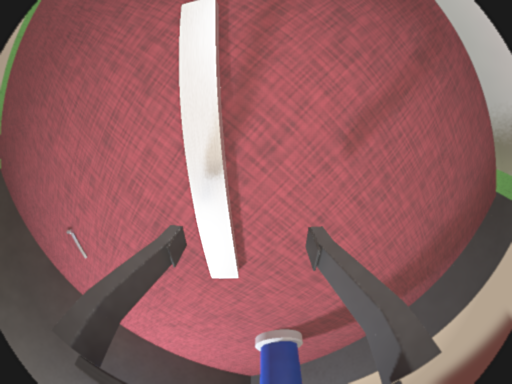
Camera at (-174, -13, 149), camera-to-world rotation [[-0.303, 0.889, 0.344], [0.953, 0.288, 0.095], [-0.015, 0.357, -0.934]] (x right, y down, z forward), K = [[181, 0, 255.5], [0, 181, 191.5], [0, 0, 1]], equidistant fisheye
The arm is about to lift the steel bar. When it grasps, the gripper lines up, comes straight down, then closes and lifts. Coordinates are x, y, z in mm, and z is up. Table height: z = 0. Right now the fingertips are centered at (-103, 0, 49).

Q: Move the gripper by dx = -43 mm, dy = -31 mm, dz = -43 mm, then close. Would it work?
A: Yes.

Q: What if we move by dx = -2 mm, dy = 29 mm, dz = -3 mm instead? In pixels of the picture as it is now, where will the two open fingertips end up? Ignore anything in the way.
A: (224, 243) and (339, 240)
